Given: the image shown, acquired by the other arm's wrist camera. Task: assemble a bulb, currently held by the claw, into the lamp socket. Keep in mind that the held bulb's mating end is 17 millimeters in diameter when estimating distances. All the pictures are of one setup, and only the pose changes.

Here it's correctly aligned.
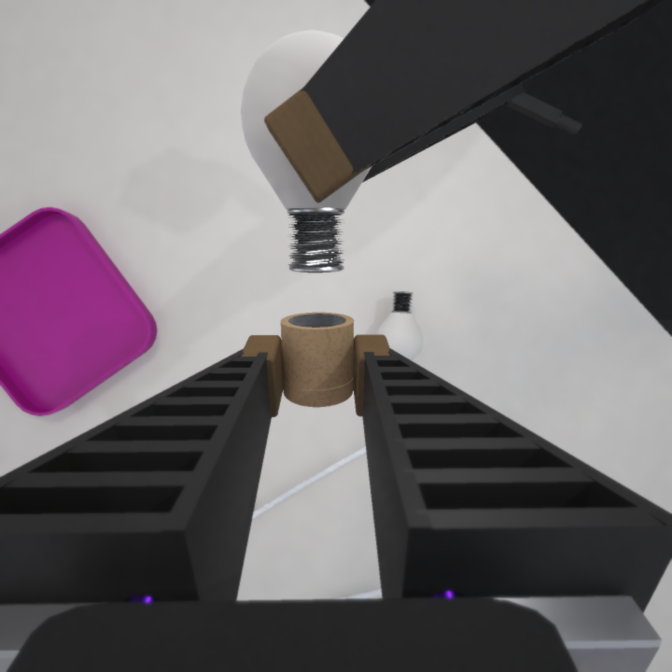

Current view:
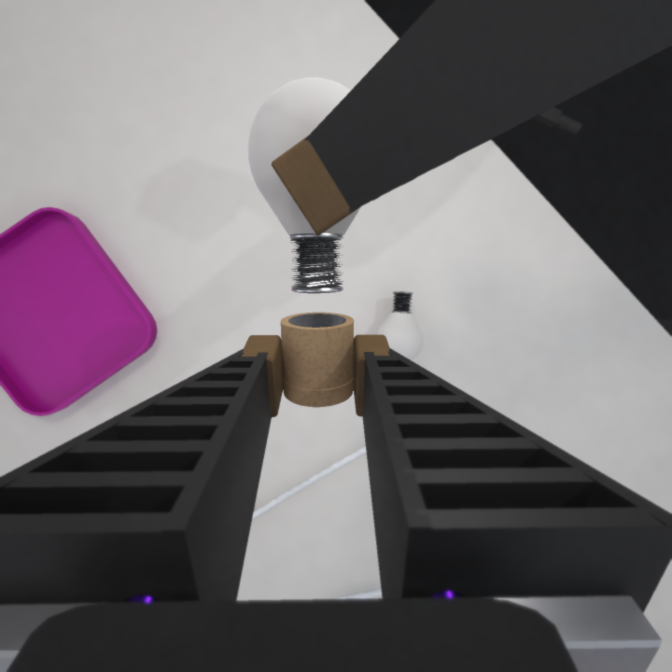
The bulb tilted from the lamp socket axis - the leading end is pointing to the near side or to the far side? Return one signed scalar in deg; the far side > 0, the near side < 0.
-4

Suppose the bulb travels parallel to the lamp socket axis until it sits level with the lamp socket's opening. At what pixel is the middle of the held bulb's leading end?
(317, 316)

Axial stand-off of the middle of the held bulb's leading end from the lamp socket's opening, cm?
0.82 cm

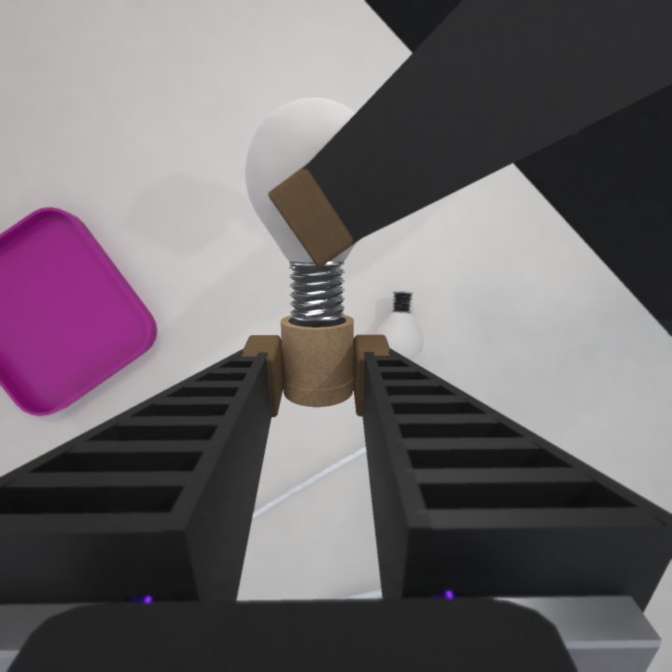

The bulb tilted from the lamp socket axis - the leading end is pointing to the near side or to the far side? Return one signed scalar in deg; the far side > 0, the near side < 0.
0

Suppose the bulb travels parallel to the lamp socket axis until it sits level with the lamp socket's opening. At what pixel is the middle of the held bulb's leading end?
(317, 320)

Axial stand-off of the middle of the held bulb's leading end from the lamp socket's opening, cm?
0.11 cm

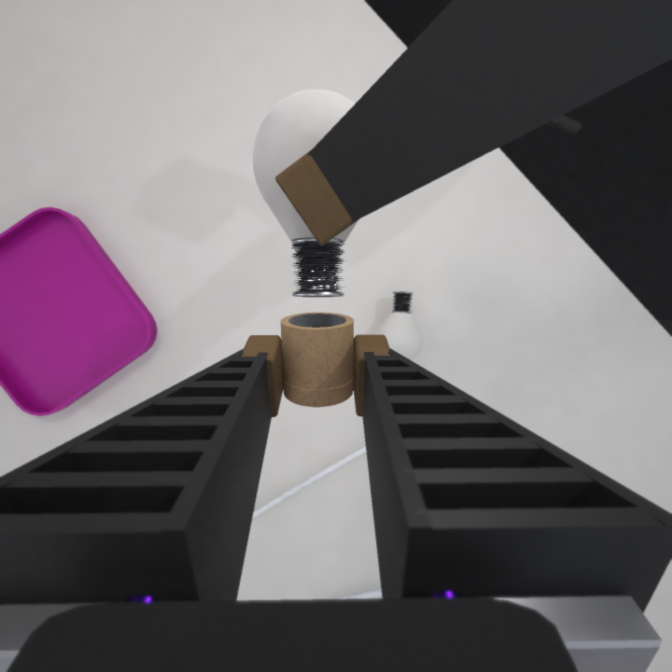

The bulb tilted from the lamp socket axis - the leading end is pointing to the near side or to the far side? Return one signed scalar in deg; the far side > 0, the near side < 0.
-9

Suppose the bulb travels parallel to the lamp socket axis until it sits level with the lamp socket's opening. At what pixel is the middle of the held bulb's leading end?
(318, 316)

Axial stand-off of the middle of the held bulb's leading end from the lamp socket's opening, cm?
0.65 cm

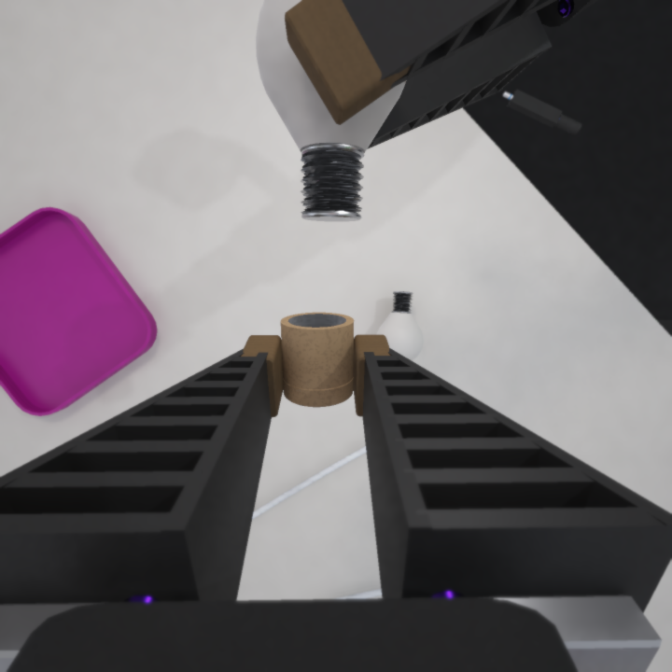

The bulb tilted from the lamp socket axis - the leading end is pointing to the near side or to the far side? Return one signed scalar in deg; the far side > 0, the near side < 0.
-4

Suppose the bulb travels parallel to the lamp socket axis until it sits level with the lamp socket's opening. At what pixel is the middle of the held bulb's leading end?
(331, 324)

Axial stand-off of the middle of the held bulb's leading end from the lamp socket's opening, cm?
2.94 cm

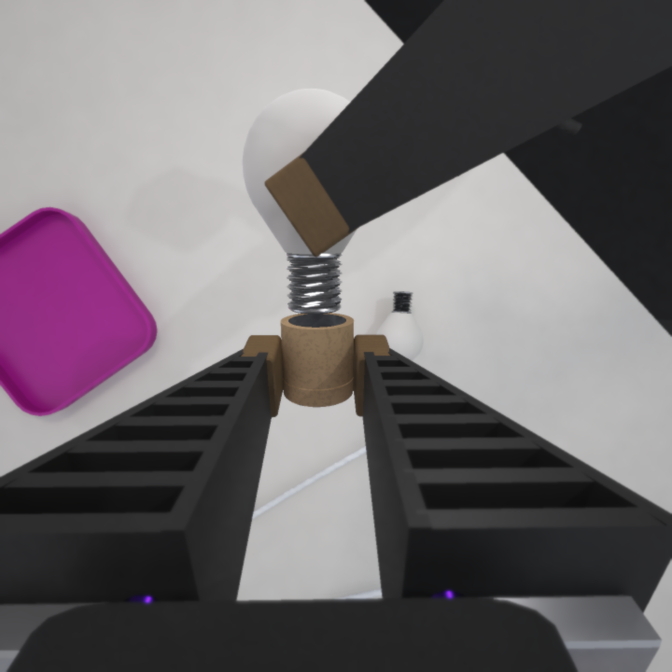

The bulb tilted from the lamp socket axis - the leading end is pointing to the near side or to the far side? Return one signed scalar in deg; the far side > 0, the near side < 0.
+1

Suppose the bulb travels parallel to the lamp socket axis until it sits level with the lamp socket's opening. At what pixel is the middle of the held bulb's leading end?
(315, 318)

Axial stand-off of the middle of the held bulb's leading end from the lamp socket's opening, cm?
0.33 cm

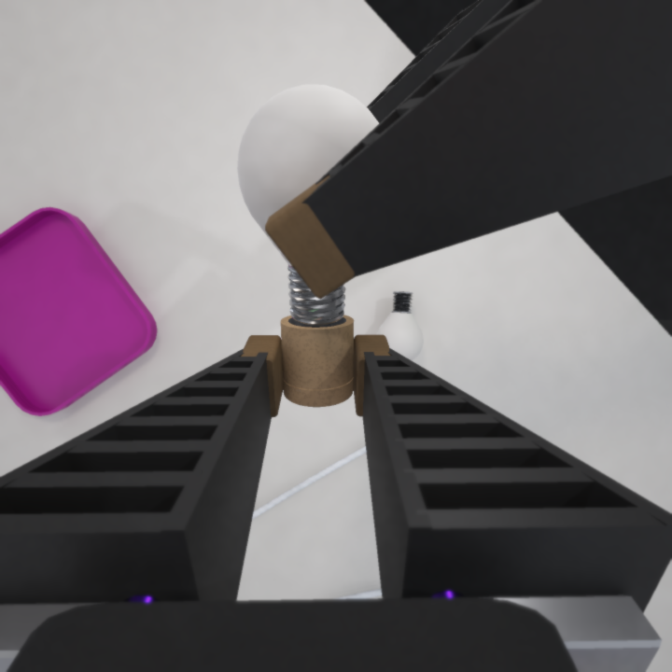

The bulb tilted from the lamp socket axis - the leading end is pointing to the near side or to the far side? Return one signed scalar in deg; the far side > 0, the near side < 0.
+14

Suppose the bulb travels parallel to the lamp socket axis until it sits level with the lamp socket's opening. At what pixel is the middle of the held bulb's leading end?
(317, 320)

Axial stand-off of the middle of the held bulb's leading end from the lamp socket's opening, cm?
0.20 cm

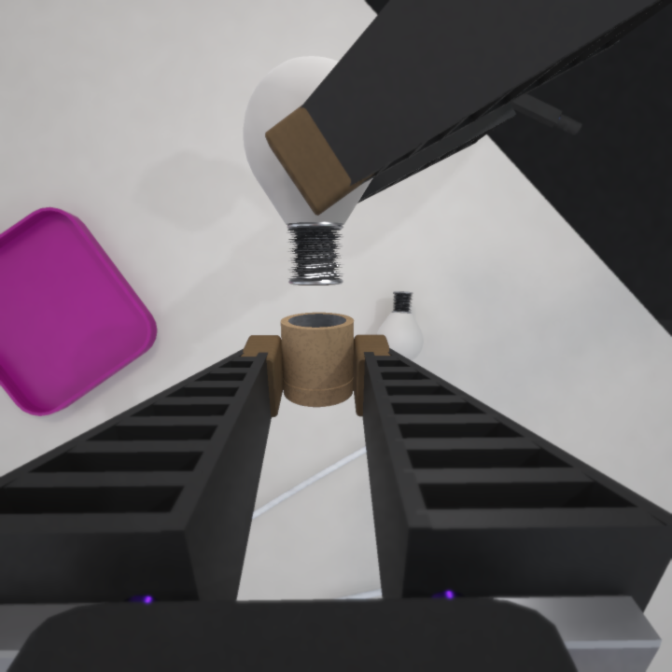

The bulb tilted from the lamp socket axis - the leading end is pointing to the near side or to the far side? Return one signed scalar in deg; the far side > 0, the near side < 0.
-4

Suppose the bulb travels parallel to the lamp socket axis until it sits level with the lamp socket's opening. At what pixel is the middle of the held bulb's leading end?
(316, 320)

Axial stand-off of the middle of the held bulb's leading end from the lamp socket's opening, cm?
1.12 cm
